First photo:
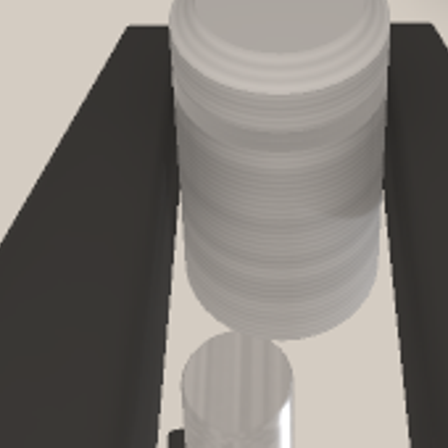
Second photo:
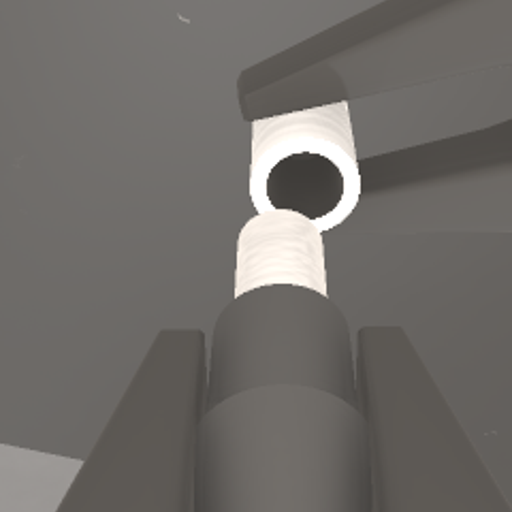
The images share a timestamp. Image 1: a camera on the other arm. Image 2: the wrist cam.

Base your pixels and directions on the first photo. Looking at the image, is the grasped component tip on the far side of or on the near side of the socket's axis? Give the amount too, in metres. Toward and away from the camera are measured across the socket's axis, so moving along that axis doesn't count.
0.0026 m to the far side
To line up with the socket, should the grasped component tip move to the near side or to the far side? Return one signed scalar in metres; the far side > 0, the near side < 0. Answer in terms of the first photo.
-0.0026
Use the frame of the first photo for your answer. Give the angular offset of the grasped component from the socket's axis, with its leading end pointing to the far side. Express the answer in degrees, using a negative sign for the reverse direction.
0.0
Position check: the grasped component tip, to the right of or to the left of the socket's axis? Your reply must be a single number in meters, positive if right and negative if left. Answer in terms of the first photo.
-0.0036
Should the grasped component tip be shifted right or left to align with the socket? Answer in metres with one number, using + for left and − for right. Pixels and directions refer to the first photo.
-0.0036
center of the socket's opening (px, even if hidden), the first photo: (281,254)
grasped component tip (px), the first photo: (237,378)
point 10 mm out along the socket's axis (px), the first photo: (282,342)
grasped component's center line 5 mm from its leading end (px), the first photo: (238,415)
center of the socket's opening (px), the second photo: (305,186)
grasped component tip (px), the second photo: (280,243)
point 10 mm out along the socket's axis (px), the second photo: (307,228)
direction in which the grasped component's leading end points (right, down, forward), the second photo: [-0.02, -0.44, 0.90]
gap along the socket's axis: 0.0181 m
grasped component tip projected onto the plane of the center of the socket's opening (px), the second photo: (279,165)
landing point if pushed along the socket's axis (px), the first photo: (231,226)
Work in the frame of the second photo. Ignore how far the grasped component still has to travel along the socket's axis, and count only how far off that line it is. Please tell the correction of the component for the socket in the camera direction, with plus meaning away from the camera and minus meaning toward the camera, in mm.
+3.2 mm
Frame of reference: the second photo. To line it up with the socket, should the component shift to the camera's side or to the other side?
the other side
